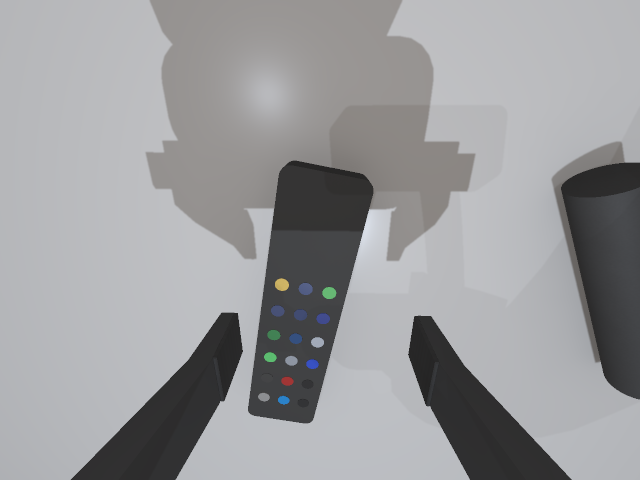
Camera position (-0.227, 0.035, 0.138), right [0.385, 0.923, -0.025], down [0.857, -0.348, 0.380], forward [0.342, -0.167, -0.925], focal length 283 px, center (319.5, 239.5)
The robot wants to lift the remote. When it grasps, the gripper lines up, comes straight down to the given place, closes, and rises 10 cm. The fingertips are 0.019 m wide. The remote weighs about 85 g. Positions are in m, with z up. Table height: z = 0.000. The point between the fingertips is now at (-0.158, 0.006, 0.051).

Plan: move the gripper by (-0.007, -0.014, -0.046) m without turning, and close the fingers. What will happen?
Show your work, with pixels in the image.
Open fingertips: (235, 272) and (357, 274)
Their height above the table: 0.006 m
Way in: clear.
The fingers overlap it by 0.011 m from their tips.
Width at the pads: 0.043 m
Once gripped, the pads press on it about 5° from head-on.
Weight: about 85 g
Center of mass: (300, 311), 0.023 m horizontally from the middle of where it's gripped
The pads can hold that.
Answer: It's held firmly, and lifts cleanly.

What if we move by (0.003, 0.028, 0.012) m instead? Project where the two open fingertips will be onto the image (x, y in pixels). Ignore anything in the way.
(309, 340) and (509, 343)

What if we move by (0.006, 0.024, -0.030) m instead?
(308, 284) and (445, 286)

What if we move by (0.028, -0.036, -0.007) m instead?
(206, 391) and (347, 394)

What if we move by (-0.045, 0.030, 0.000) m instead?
(256, 196) and (467, 198)
